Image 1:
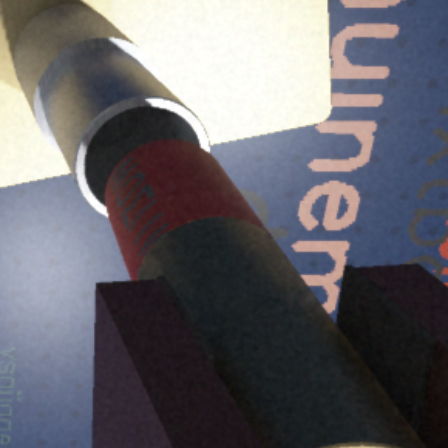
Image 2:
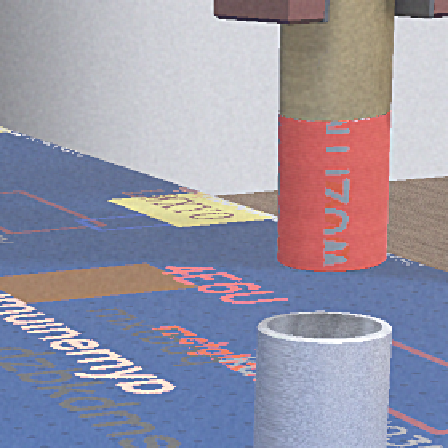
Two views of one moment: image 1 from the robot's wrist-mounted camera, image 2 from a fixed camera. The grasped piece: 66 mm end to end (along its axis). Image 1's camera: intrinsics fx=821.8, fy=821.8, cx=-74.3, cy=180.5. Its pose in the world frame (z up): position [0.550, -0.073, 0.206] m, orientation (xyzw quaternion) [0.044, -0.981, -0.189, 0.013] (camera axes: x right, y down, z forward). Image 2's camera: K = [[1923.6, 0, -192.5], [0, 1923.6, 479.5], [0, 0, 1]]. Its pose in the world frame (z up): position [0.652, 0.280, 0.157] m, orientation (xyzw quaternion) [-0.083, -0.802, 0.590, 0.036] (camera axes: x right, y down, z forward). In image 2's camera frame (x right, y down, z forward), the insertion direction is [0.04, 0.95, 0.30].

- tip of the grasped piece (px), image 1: (164, 193)
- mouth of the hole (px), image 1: (142, 162)
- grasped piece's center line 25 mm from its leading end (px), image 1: (208, 278)
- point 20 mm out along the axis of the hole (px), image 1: (178, 211)
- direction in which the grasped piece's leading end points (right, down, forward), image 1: [0.04, -0.41, 0.91]
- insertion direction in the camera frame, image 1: [-0.01, -0.37, 0.93]
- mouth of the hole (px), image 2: (324, 325)
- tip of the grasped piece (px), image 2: (331, 259)
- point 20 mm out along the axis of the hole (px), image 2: (329, 211)
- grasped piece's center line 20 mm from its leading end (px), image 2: (333, 144)
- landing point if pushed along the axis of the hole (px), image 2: (328, 326)
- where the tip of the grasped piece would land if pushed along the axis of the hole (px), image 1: (144, 166)

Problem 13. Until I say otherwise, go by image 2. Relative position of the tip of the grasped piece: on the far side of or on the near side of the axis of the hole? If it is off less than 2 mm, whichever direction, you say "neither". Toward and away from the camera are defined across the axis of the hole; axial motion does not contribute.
neither

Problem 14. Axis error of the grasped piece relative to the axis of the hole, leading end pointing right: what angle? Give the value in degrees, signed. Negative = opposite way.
1

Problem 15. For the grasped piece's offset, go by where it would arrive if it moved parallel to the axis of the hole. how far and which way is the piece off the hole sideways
0.7 mm right

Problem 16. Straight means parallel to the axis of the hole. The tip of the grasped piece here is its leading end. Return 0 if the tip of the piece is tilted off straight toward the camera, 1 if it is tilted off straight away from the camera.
1

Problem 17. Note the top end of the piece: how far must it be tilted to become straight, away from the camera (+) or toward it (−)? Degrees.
4°

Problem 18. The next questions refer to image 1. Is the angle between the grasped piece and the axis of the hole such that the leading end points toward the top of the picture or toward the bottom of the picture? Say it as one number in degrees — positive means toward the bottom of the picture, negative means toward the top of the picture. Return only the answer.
-3

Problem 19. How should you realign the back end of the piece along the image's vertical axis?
Tilt it up
